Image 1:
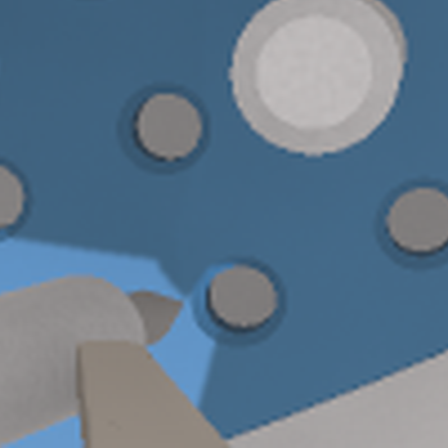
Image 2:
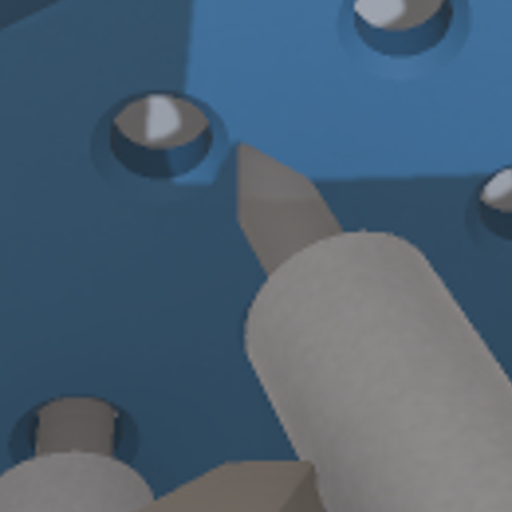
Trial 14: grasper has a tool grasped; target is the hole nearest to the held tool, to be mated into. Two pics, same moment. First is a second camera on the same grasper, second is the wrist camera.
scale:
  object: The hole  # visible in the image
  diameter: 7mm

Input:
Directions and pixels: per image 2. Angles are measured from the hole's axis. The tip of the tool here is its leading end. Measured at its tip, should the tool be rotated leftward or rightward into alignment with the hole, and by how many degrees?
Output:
Rightward, 15°
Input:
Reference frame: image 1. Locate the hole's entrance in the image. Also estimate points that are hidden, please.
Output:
(239, 302)
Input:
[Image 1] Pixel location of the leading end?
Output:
(179, 304)
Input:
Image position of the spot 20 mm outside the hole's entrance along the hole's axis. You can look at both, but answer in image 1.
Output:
(215, 339)
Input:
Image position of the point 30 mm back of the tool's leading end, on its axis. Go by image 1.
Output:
(37, 356)
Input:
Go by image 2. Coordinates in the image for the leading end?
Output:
(243, 148)
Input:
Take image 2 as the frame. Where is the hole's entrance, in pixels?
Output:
(160, 147)
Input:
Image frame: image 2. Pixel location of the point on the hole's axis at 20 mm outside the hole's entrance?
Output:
(153, 320)
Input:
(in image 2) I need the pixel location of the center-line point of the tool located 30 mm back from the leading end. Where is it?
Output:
(391, 396)
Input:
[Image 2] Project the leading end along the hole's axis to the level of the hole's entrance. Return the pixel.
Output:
(242, 136)
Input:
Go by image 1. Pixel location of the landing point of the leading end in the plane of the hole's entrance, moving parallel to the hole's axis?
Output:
(181, 301)
